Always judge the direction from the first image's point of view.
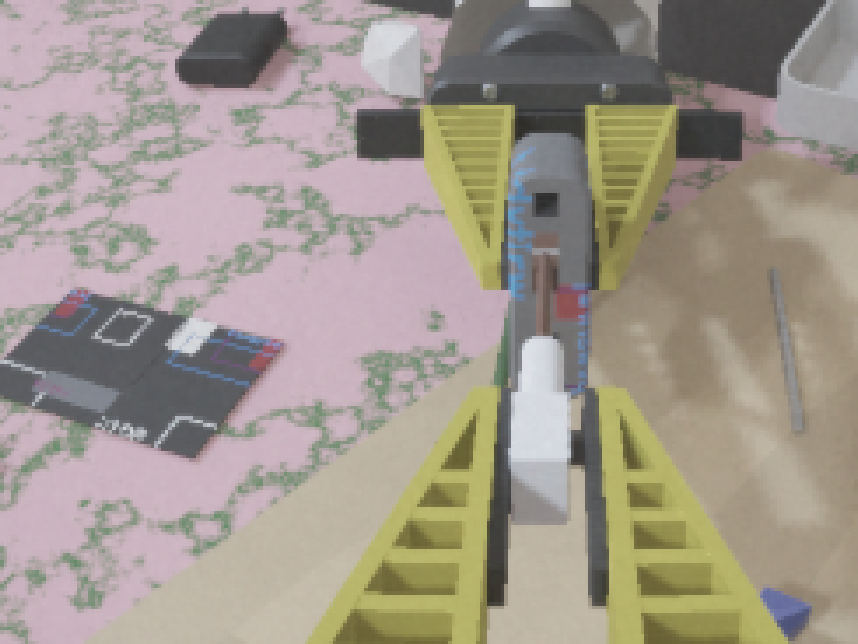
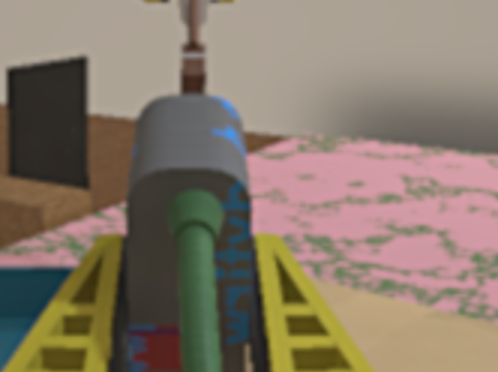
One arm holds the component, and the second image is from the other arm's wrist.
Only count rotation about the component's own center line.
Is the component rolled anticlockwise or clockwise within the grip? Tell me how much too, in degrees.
0 degrees
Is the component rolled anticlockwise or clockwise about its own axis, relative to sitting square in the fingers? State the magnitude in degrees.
0 degrees
